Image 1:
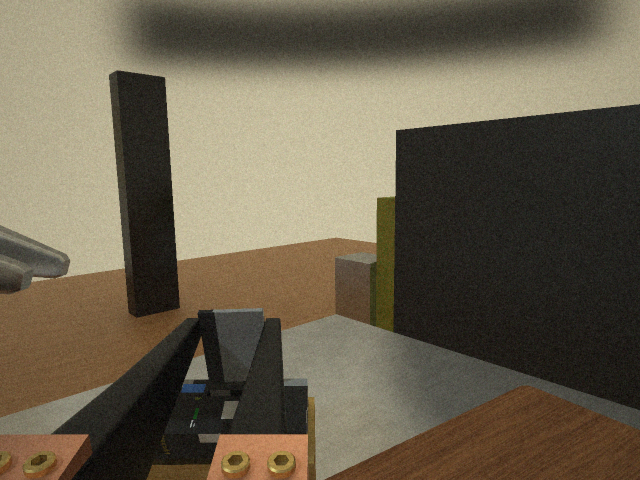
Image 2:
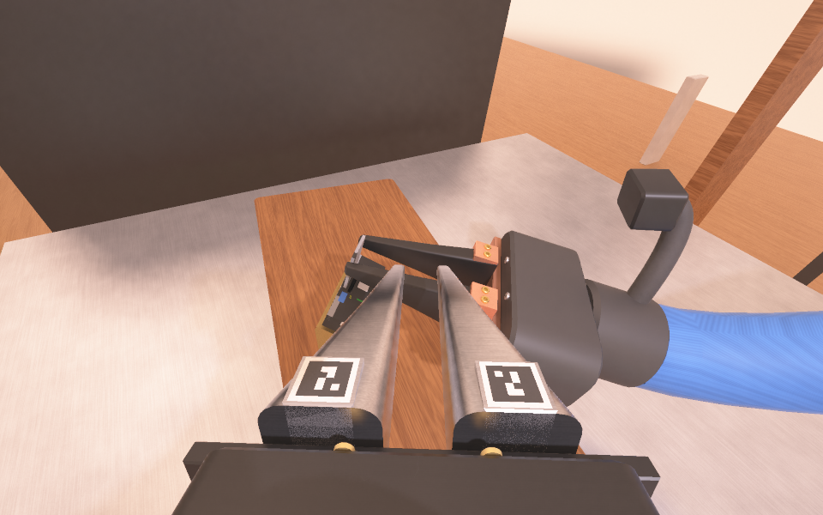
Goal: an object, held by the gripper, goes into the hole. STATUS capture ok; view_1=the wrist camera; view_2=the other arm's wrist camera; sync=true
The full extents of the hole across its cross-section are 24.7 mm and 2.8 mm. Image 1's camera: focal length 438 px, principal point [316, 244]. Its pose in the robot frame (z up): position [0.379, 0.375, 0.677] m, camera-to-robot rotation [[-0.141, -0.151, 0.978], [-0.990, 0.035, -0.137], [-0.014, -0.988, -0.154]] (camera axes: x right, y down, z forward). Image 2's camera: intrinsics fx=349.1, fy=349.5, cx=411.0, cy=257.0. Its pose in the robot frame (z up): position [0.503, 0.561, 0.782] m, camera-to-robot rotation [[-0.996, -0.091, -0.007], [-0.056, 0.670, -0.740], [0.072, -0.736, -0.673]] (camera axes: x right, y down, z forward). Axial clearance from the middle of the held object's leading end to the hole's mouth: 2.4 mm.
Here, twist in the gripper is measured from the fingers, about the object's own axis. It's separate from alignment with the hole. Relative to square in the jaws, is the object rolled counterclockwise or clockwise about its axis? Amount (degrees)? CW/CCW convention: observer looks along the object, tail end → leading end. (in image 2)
0°
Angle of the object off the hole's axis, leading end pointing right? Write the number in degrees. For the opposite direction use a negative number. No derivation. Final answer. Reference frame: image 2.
8
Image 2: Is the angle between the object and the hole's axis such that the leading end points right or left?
right
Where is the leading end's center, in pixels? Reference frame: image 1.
[239, 379]
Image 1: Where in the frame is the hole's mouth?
[239, 392]
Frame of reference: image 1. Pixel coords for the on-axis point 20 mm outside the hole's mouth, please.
[233, 355]
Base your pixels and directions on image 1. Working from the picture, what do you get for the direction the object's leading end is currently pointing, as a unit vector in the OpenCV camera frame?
[0.04, 0.92, 0.39]
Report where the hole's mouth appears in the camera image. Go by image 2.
[354, 280]
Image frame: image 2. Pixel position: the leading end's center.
[350, 275]
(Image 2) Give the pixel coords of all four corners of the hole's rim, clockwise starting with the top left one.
[358, 268], [361, 269], [350, 293], [347, 291]
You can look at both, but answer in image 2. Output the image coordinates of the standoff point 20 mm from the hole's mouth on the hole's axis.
[363, 264]
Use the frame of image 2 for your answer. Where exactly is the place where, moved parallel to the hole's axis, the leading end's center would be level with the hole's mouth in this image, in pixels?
[349, 277]
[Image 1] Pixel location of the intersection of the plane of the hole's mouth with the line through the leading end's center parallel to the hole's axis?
[240, 384]
